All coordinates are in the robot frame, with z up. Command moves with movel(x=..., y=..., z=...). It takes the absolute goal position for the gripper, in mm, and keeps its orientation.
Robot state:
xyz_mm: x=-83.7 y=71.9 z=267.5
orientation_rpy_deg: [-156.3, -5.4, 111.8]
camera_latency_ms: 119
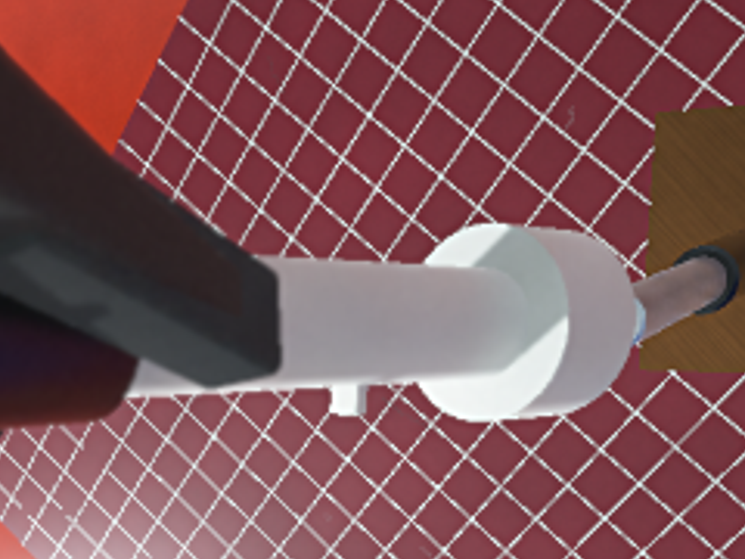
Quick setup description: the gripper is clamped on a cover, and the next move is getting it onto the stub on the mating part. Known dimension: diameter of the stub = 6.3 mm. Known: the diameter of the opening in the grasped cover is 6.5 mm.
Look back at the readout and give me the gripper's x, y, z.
x=-83.7 y=71.9 z=267.5
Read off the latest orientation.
[-156.3, -5.4, 111.8]
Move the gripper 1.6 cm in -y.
movel(x=-83.7, y=55.9, z=267.5)
